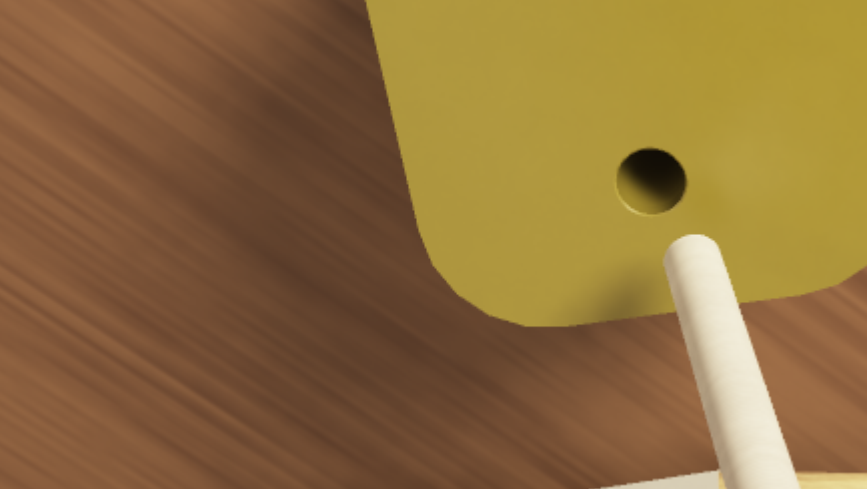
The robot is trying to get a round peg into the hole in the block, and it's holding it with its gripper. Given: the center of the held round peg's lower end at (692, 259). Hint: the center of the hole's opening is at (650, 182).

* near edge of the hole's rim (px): (658, 150)
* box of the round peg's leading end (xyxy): [663, 234, 720, 284]
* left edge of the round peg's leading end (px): (664, 256)
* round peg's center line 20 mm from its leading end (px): (733, 392)
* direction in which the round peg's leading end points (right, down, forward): [-0.22, -0.42, 0.88]
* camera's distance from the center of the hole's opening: 15.2 cm
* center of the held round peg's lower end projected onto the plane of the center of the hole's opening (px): (698, 229)
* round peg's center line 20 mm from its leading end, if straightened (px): (672, 361)
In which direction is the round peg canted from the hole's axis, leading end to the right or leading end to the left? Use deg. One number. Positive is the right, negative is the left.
-14.7
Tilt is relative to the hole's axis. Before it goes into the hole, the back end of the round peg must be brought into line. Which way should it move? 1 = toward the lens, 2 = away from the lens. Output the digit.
1
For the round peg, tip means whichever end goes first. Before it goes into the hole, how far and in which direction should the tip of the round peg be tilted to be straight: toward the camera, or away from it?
5.1° away from the camera
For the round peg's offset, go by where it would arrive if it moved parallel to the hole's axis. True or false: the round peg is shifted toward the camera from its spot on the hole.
False
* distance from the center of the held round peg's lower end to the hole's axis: 6 mm
